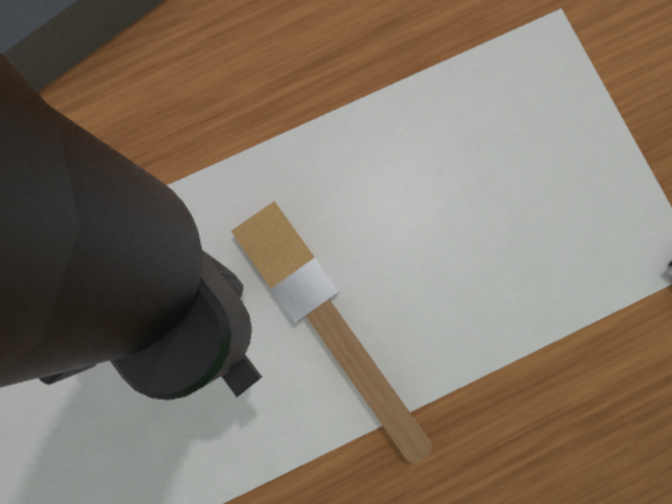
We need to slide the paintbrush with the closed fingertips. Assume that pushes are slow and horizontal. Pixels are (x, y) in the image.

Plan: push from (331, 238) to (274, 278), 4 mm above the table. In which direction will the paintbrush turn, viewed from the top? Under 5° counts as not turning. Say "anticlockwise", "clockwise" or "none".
anticlockwise
